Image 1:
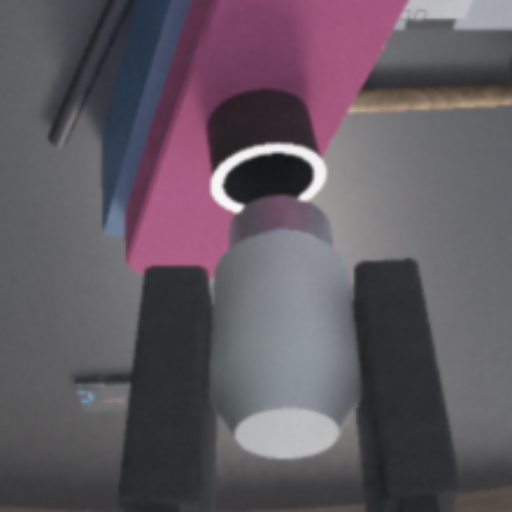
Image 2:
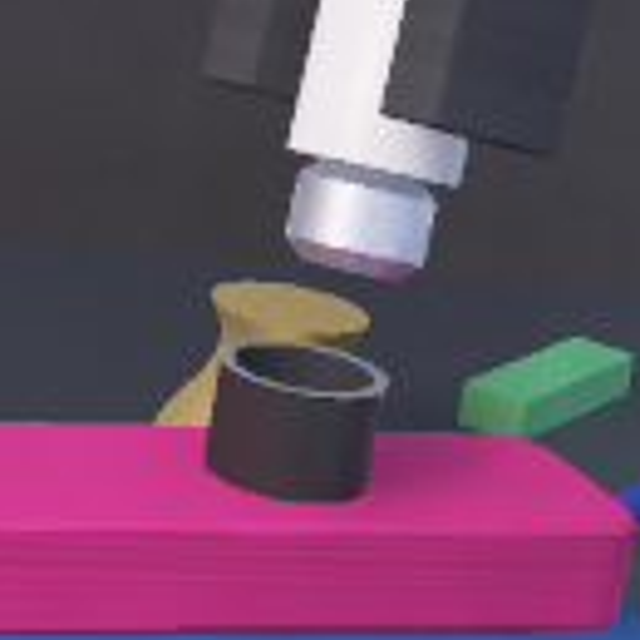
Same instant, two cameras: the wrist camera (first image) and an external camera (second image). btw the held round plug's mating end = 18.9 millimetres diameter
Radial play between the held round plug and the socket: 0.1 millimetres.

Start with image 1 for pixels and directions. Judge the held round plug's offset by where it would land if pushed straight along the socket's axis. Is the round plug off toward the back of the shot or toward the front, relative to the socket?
Toward the front

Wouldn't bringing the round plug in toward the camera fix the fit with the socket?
No

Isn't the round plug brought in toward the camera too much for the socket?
Yes

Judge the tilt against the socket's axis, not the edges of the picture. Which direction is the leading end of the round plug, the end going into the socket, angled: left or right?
right

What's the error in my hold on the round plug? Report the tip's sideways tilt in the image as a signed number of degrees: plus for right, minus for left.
7°

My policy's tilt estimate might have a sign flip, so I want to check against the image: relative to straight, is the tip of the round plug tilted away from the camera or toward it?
The tip is tilted away from the camera.

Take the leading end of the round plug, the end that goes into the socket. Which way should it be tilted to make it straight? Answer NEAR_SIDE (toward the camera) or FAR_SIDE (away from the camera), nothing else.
NEAR_SIDE
